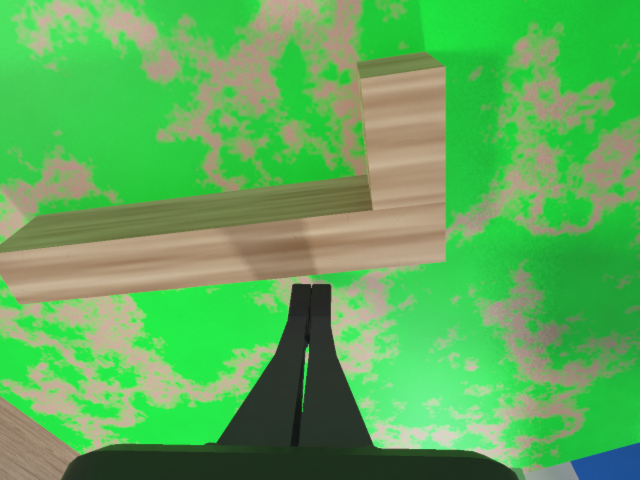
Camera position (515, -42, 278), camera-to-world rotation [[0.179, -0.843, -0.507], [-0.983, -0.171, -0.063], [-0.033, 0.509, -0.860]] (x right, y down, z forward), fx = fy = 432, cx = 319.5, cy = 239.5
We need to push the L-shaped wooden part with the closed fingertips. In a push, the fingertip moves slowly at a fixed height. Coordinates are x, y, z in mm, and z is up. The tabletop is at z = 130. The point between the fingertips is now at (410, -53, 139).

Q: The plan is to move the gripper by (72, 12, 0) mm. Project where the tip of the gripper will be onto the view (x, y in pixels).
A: (311, 105)

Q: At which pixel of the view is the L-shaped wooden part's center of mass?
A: (254, 217)

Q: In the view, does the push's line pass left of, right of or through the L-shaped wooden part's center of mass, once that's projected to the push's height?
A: Right of it

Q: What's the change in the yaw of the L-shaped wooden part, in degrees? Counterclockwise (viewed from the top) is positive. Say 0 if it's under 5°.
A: 32

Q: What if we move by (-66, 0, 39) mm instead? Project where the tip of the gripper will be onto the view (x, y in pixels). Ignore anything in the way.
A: (279, 479)
